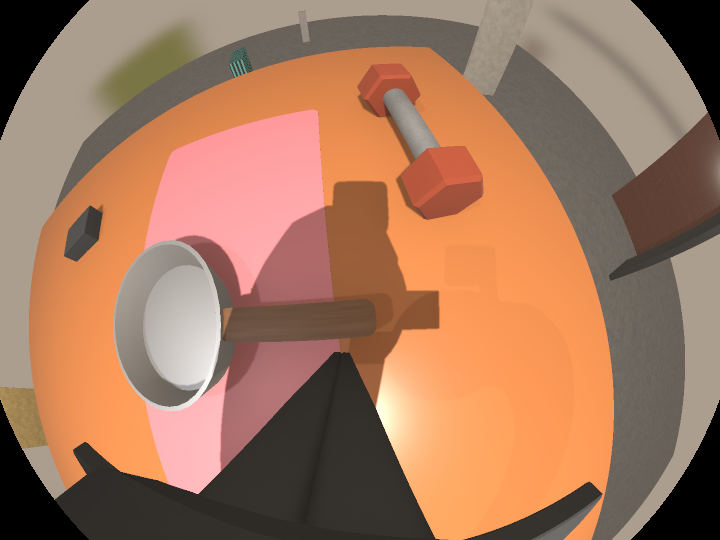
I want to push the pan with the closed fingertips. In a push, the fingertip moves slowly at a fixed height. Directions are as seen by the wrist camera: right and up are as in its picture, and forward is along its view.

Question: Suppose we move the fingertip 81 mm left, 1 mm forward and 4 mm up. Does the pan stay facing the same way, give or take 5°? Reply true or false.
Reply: true
